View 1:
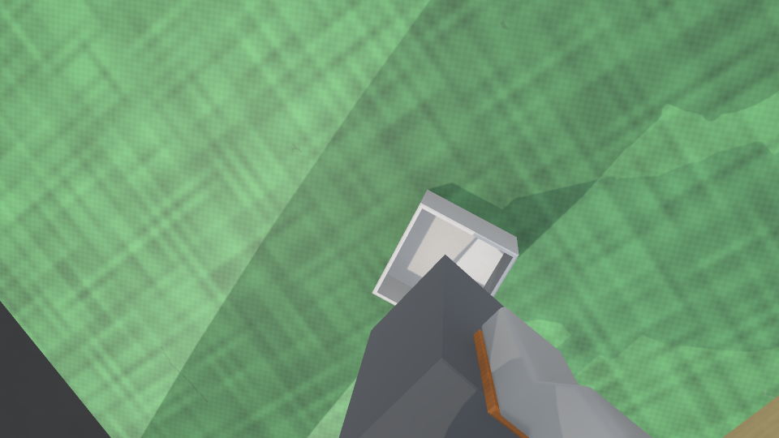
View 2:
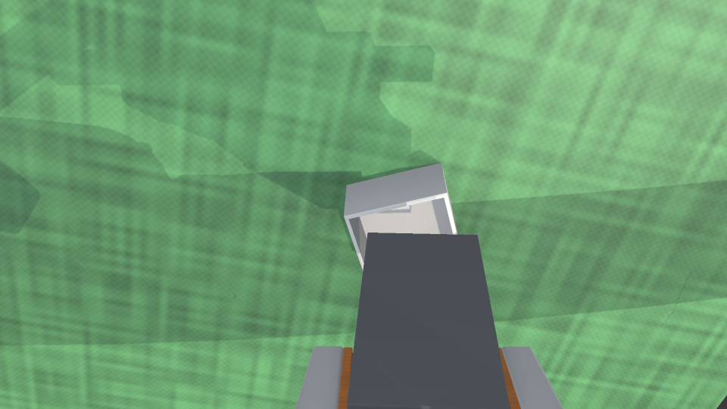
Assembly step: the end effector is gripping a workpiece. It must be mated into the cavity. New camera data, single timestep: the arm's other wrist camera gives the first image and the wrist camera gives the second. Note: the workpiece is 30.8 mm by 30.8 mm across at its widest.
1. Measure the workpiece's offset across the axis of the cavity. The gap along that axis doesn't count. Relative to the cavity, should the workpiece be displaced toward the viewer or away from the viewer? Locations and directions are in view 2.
Away from the viewer

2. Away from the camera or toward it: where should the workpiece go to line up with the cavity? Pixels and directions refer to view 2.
Away from it

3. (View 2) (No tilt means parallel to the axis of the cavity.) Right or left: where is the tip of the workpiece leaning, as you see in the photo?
right

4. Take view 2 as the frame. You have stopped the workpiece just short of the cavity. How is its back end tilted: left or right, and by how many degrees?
Left, 2°

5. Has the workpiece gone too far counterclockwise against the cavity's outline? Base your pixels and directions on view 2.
No

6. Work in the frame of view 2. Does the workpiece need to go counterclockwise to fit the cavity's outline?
Yes

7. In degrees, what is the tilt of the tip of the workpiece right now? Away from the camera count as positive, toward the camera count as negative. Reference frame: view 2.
+3°

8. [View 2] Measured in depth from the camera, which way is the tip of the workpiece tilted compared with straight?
Away from the camera
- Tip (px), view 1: (448, 328)
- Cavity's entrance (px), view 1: (443, 275)
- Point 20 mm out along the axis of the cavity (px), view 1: (438, 297)
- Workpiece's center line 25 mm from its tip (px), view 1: (447, 369)
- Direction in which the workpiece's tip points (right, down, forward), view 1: [0.09, -0.24, 0.97]
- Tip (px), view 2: (420, 277)
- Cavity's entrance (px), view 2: (407, 247)
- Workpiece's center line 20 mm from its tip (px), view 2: (421, 321)
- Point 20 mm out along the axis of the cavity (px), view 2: (409, 284)
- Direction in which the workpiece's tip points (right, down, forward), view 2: [0.07, -0.48, 0.88]
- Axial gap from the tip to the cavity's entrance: 26 mm
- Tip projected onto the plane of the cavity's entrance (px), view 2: (415, 229)
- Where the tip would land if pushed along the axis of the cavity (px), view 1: (453, 295)
